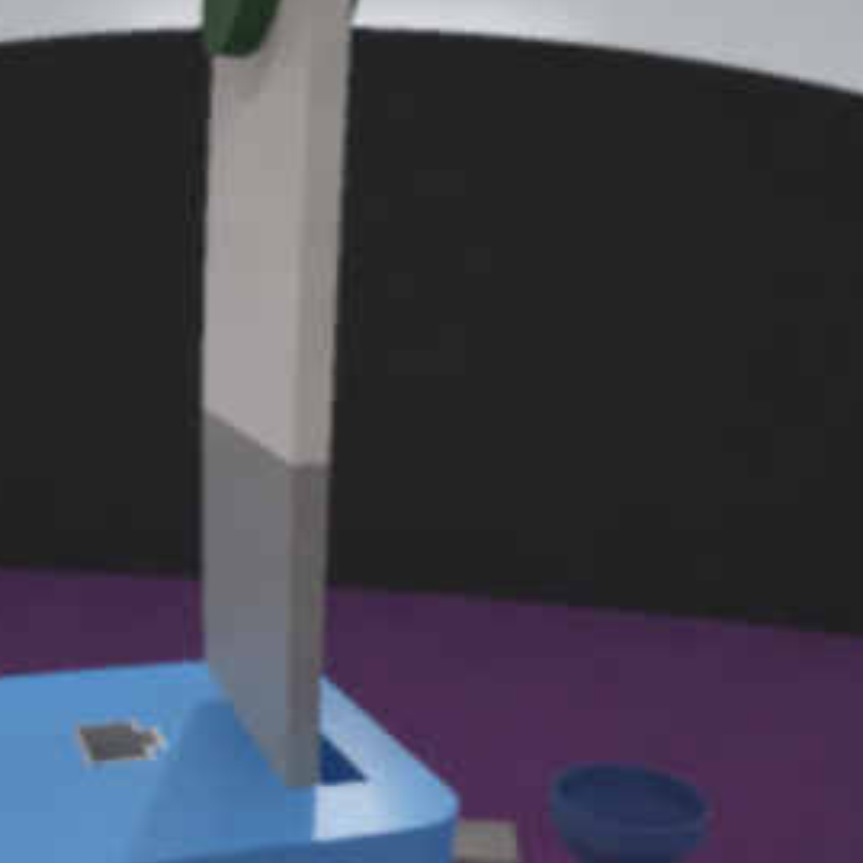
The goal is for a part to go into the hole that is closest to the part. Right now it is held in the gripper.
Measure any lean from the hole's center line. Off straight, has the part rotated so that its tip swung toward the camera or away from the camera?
Away from the camera
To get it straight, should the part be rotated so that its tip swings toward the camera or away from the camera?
Toward the camera
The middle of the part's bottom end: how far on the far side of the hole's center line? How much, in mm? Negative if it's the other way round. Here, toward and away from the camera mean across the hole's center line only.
-3.1
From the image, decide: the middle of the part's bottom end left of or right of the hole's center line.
left
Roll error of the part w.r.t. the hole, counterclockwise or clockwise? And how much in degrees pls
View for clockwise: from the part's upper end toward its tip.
0.0 degrees
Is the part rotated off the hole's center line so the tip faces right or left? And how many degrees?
1.1 degrees right
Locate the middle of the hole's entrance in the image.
[291, 724]
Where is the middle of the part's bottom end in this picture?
[255, 719]
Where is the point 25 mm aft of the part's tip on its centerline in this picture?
[256, 532]
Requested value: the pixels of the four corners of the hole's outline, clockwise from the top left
[229, 679], [268, 676], [371, 781], [322, 787]
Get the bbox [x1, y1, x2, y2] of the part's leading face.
[205, 663, 318, 790]
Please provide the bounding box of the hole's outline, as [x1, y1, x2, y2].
[229, 676, 371, 787]
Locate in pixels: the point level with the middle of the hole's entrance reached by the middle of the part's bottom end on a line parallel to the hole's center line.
[255, 732]
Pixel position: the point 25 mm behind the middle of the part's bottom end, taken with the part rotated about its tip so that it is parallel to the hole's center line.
[260, 528]
